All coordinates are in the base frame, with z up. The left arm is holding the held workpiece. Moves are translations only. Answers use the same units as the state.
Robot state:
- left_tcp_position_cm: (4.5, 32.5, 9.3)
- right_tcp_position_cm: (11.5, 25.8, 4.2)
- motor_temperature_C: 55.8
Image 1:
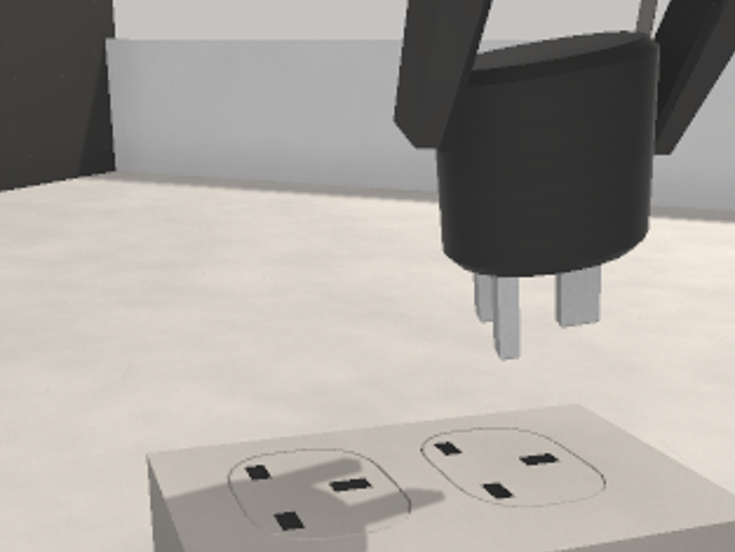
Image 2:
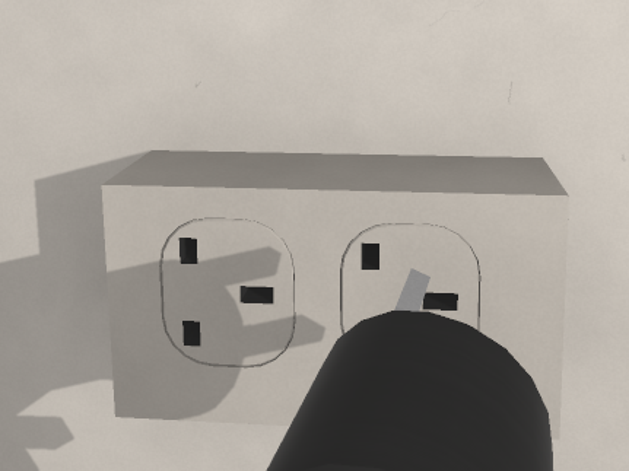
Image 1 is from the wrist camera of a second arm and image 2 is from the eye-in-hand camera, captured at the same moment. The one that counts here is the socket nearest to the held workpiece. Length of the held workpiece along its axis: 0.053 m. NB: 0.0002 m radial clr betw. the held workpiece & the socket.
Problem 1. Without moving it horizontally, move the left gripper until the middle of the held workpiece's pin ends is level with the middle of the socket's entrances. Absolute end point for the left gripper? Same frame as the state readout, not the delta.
(4.5, 32.5, 6.5)
